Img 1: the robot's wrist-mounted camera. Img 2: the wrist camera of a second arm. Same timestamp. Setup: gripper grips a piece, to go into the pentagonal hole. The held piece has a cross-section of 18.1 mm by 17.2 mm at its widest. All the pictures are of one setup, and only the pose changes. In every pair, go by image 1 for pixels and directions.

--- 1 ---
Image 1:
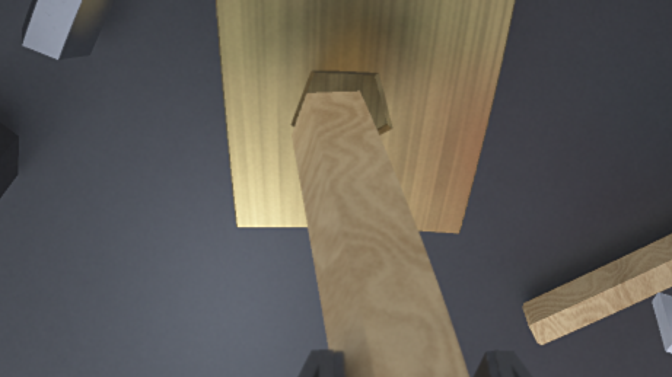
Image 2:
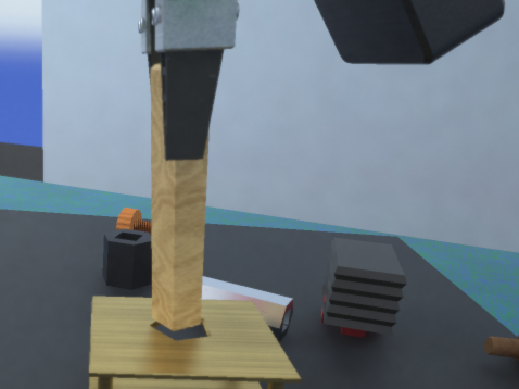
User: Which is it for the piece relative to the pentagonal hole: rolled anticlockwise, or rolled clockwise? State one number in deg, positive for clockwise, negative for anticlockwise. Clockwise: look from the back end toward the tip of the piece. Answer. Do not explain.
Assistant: -1
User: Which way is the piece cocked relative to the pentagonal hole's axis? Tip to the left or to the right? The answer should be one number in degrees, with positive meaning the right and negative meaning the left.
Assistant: -7
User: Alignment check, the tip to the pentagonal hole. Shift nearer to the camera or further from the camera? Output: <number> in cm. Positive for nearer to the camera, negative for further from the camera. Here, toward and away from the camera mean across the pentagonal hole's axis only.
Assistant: 0.12
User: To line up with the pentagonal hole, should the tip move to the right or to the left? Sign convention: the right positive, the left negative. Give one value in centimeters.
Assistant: 0.26

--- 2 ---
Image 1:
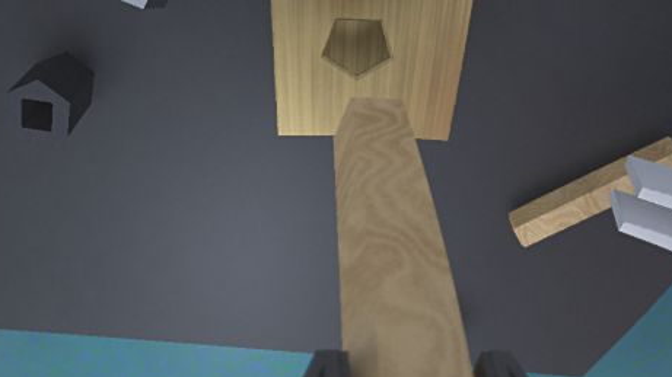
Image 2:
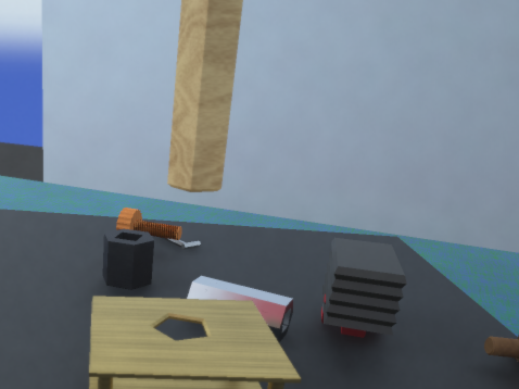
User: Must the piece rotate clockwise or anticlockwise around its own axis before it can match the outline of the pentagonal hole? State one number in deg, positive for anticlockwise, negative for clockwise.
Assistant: 0
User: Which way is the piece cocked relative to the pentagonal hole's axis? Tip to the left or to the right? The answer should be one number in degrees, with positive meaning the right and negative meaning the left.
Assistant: 0
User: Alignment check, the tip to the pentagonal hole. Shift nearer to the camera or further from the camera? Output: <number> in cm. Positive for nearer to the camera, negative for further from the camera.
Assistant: 0.00
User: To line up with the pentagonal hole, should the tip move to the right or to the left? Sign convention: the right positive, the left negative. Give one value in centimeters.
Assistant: 0.00

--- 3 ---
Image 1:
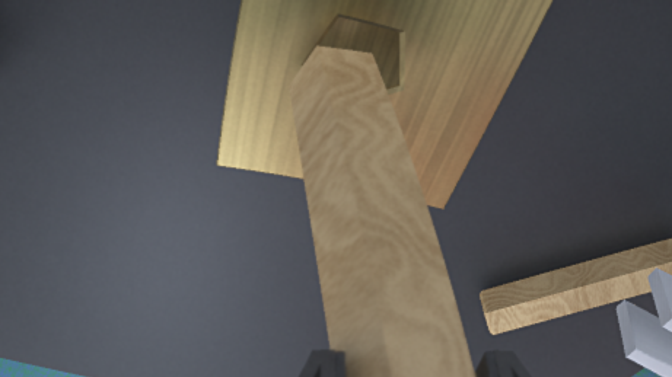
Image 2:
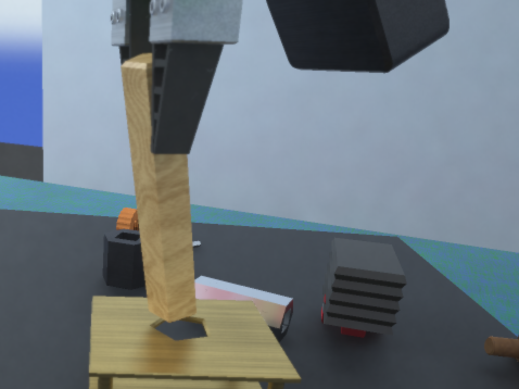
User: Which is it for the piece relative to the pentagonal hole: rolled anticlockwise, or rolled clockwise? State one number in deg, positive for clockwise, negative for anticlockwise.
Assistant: -1
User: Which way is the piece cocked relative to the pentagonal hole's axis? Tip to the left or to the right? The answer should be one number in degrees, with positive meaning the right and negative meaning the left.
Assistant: -6
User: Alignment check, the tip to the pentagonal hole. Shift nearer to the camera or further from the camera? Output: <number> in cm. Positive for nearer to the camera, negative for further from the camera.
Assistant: 0.08
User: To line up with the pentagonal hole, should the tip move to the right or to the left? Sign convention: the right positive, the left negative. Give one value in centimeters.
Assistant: 0.53

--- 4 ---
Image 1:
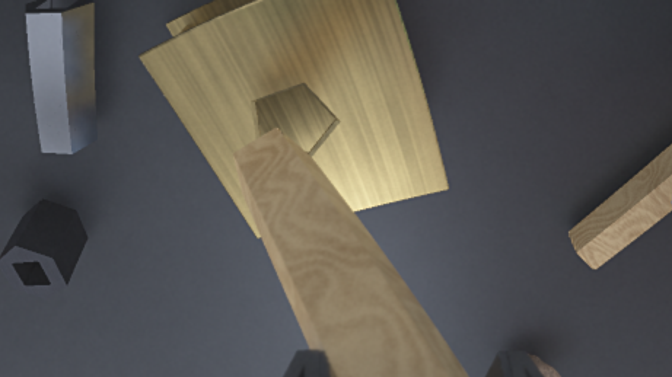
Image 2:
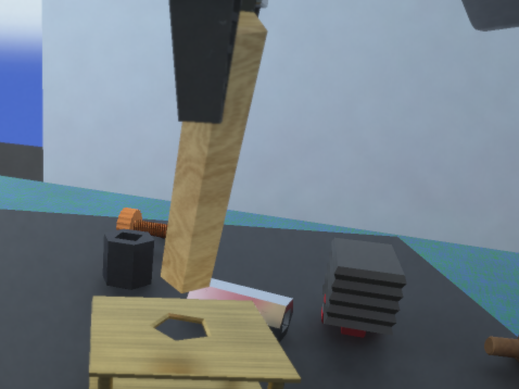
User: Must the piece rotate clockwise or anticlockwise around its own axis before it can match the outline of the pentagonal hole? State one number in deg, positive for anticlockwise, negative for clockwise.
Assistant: -3
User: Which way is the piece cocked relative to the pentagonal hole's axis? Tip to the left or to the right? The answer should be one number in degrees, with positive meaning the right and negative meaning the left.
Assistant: -18
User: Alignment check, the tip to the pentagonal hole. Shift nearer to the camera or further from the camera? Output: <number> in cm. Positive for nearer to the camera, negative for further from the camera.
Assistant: 0.18
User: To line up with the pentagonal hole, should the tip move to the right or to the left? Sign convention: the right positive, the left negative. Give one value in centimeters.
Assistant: 0.41

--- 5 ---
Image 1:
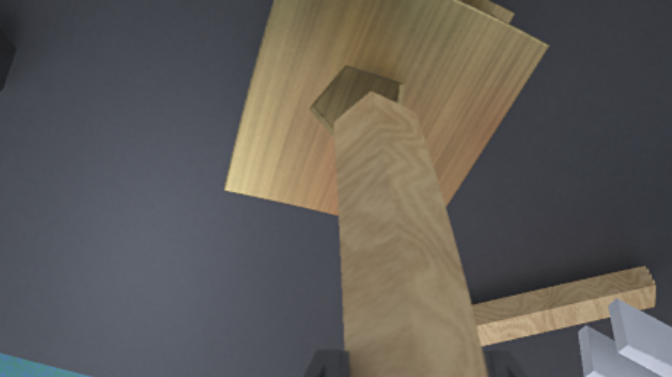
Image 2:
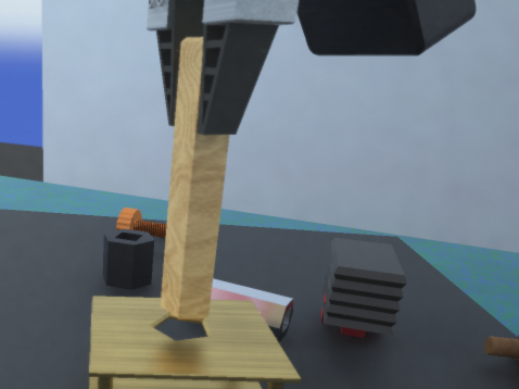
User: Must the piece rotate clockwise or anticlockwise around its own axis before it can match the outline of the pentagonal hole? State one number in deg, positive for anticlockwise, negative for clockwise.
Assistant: 8
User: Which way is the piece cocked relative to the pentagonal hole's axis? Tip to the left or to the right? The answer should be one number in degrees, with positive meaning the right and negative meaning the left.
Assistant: 0
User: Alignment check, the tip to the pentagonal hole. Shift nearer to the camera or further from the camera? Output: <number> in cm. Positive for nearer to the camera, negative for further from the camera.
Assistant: 0.09
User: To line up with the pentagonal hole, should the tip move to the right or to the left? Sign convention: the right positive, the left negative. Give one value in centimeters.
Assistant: -0.28

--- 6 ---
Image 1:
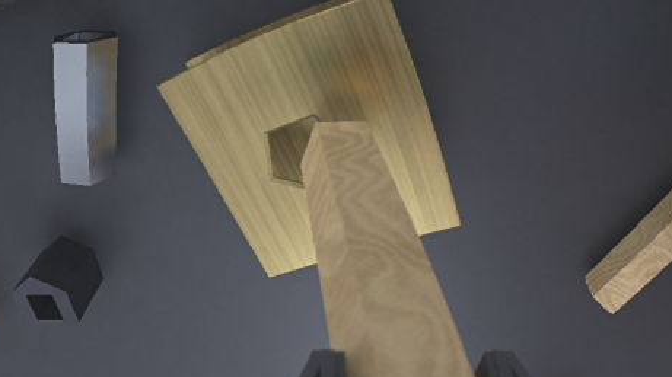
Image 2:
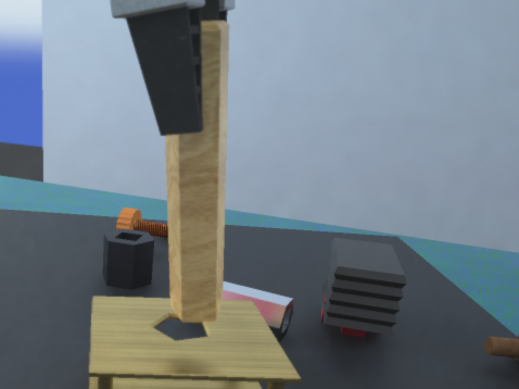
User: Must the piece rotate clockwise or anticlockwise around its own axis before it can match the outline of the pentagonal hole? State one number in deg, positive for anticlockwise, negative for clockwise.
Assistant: 22
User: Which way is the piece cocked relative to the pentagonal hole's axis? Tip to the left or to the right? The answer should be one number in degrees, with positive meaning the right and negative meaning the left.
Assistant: -10
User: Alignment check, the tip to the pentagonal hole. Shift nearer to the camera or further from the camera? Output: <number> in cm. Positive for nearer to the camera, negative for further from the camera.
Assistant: -0.80
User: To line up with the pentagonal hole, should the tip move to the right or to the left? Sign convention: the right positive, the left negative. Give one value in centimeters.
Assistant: -0.83
